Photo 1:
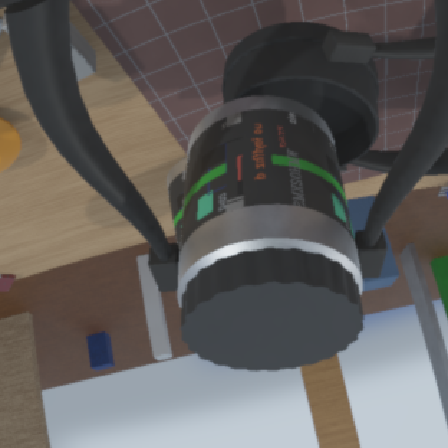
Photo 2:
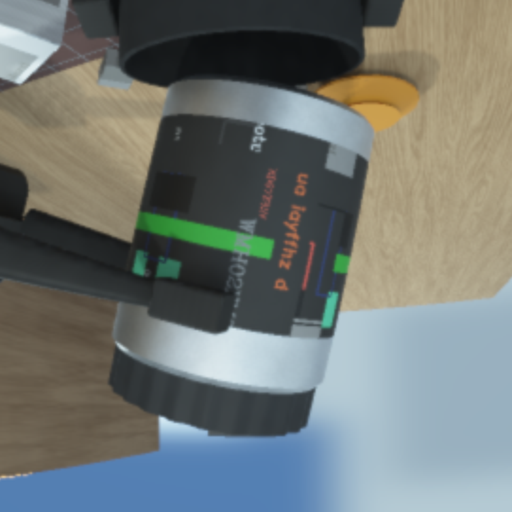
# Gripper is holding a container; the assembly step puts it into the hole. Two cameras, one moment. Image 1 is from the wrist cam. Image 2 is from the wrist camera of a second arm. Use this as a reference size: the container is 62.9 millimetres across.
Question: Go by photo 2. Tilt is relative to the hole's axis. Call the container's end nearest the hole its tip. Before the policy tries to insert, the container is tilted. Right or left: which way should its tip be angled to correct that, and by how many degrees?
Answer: Left, 14 degrees
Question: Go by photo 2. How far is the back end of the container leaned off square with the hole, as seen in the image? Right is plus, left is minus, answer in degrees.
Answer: -14°
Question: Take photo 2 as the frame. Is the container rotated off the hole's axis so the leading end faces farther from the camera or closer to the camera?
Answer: Farther
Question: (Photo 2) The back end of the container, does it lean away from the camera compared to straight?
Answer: No
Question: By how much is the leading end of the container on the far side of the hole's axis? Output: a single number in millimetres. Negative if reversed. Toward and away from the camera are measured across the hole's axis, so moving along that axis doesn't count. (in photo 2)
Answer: 15
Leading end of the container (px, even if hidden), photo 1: (260, 152)
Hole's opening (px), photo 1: (299, 130)
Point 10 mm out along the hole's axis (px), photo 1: (299, 148)
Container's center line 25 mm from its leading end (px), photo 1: (263, 192)
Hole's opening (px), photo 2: (242, 66)
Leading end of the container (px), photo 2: (271, 107)
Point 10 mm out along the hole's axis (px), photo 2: (243, 101)
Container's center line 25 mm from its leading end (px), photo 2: (254, 189)
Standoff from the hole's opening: 9 mm
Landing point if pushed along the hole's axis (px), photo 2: (270, 77)
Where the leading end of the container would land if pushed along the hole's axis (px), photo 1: (261, 135)
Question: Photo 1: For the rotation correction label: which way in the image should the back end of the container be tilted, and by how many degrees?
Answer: Left, 5°
